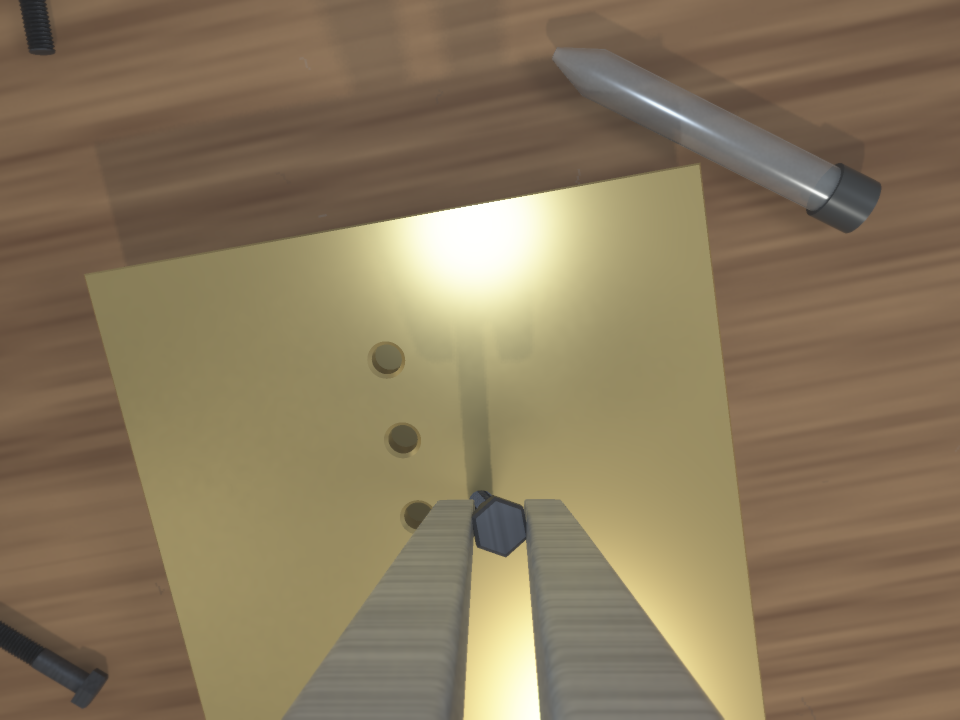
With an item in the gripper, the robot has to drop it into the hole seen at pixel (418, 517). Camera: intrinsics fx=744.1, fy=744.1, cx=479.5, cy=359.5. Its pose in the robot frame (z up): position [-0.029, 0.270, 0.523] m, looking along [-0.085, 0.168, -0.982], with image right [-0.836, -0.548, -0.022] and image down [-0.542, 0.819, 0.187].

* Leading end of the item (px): (481, 502)
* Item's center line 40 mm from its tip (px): (500, 527)
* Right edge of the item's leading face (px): (493, 504)
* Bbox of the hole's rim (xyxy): [403, 503, 432, 531]
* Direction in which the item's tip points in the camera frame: [-0.08, 0.08, 0.99]
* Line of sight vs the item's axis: 8 degrees

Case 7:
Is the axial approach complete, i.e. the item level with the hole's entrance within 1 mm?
Yes
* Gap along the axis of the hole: 0.9 mm
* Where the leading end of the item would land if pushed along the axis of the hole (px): (481, 501)

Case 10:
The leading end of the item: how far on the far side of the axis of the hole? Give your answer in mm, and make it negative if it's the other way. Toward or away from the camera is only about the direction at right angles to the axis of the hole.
-6.3

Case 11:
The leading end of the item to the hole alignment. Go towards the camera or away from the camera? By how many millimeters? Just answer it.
Away, 6.3 mm

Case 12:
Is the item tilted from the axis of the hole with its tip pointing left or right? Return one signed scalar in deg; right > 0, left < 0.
-4

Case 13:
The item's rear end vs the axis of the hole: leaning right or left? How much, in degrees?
Right, 4 degrees

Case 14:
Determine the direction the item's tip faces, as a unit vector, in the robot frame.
[-0.06, 0.28, -0.96]

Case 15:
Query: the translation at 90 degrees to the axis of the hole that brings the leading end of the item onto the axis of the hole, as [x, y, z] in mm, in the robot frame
[10.0, 11.5, 0.0]

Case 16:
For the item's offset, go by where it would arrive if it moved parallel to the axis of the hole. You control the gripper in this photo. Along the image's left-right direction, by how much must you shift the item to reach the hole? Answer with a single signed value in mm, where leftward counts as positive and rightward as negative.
+13.9 mm

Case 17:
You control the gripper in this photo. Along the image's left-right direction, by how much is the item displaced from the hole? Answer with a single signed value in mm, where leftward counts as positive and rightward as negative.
-13.9 mm

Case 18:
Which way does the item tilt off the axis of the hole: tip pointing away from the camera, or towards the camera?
Away

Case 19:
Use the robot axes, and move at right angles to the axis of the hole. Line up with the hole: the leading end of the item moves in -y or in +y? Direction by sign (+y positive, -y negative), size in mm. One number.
11.5
